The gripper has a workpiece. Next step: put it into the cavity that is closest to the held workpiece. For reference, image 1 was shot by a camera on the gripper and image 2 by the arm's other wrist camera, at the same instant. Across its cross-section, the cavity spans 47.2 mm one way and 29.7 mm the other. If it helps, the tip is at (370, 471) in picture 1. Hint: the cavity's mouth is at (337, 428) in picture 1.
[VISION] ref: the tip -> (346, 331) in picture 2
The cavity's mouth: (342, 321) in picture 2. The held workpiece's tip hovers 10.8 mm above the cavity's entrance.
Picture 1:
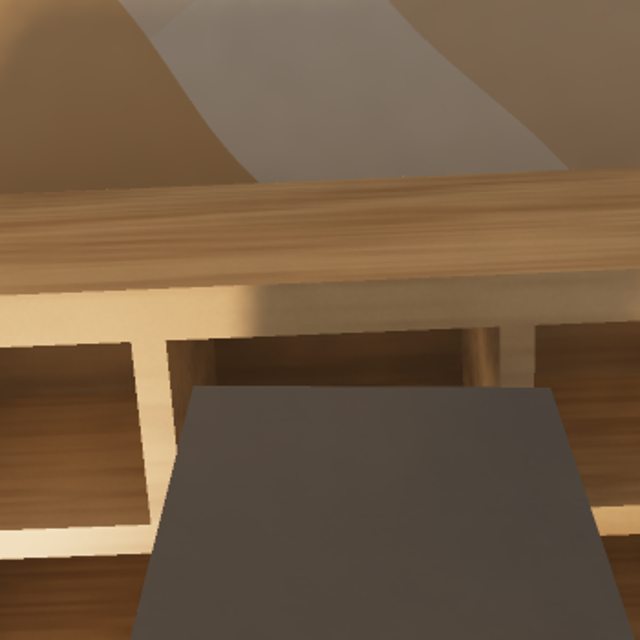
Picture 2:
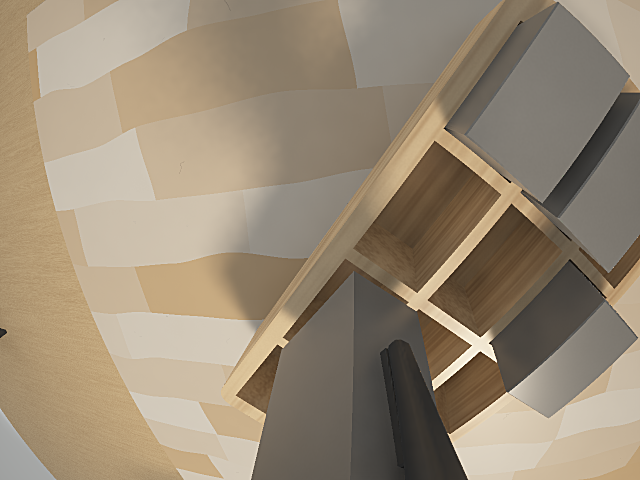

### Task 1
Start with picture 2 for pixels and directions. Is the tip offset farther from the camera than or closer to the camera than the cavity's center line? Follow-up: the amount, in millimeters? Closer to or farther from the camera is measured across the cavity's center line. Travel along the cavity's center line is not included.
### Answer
closer, 3.7 mm

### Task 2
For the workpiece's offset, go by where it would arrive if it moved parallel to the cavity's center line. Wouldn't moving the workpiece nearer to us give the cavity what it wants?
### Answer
No

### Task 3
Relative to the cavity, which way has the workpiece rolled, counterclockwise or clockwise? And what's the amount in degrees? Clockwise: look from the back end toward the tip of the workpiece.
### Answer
clockwise, 3°

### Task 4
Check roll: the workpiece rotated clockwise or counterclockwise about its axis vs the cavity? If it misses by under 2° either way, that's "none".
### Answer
clockwise

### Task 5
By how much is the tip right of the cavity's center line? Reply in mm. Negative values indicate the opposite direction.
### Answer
2.5

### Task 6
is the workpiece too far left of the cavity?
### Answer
no

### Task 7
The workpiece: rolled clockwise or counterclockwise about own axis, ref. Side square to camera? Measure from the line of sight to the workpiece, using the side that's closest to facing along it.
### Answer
clockwise

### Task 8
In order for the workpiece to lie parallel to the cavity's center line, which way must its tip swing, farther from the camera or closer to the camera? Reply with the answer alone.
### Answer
farther

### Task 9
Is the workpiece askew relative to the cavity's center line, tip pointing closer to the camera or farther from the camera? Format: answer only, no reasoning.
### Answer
closer

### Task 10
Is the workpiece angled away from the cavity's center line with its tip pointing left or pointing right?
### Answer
left

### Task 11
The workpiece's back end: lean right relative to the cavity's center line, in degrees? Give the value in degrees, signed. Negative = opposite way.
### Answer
7

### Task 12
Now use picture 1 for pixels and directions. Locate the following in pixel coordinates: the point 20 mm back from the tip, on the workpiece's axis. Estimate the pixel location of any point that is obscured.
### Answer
(374, 587)

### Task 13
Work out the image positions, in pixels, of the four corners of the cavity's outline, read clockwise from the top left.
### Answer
(165, 340), (500, 326), (499, 510), (183, 523)

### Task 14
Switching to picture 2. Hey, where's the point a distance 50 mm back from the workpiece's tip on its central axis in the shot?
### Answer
(340, 451)

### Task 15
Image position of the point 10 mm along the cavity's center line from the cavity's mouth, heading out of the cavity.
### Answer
(338, 336)

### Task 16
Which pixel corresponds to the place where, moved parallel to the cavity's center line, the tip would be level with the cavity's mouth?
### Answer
(349, 315)

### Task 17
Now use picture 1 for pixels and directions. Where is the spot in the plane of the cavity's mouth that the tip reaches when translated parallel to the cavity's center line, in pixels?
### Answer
(367, 431)
